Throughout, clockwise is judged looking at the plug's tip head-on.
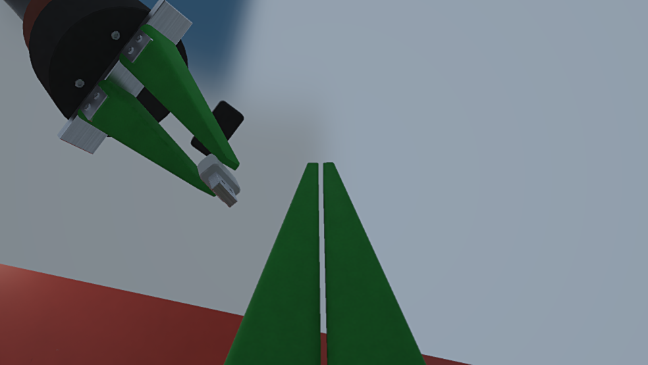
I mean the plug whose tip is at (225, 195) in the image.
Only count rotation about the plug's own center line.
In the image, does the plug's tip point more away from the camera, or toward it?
Toward
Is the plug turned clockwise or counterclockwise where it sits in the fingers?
Clockwise
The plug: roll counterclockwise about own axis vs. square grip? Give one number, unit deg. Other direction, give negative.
-13
